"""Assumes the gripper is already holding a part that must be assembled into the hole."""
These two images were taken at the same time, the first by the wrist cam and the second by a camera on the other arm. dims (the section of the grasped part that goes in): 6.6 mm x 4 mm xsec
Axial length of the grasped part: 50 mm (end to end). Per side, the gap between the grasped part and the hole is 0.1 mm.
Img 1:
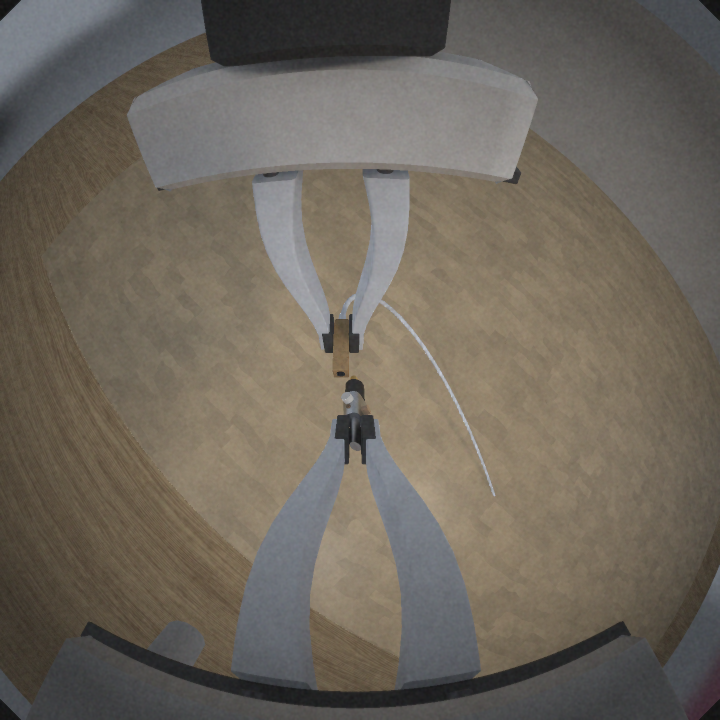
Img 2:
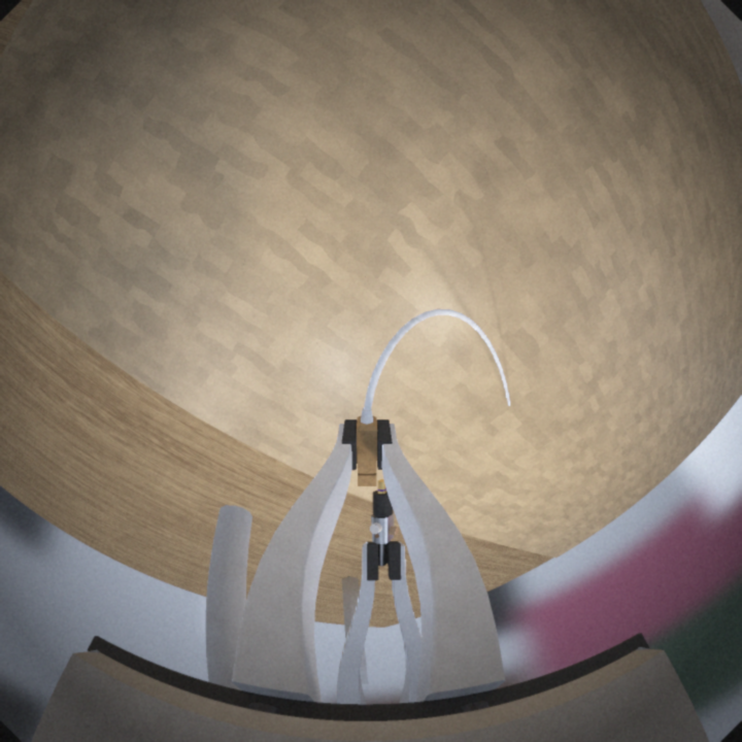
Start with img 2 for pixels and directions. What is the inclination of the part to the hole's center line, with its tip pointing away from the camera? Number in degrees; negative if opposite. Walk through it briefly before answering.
Tip at [382, 480]
50 mm back along its center line: [383, 563]
If it were straight, that would be at [380, 537]
The difference has a component of 31.3 px towards the camera
At about 1.3 px/mm, that's 31.3 / 1.3 = 24.1 mm
Its rear end leans asin(24.1 / 50) = 29° that way, so its tip points away from the camera
=> +29
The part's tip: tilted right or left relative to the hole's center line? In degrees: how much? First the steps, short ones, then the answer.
Tip at [382, 480]
50 mm back along its center line: [383, 563]
If it were straight, that would be at [380, 537]
The difference has a component of 2.3 px right
At about 1.69 px/mm, that's 2.3 / 1.69 = 1.4 mm
Its rear end leans asin(1.4 / 50) = 2° that way, so its tip points left
=> Left, 2 degrees
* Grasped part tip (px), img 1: [354, 379]
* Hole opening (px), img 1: [340, 374]
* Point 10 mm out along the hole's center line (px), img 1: [340, 389]
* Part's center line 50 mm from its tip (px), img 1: [355, 446]
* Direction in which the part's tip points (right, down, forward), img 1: [-0.02, -0.59, 0.81]
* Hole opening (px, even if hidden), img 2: [367, 479]
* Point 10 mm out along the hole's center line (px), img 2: [367, 492]
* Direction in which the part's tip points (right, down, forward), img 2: [-0.01, -0.99, 0.12]
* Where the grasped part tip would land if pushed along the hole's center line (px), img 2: [382, 476]
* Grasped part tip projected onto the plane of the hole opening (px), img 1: [354, 375]
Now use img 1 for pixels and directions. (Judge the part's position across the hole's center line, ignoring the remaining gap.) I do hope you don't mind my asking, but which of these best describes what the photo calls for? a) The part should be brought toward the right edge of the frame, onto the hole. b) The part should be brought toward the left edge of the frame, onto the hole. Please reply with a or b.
b
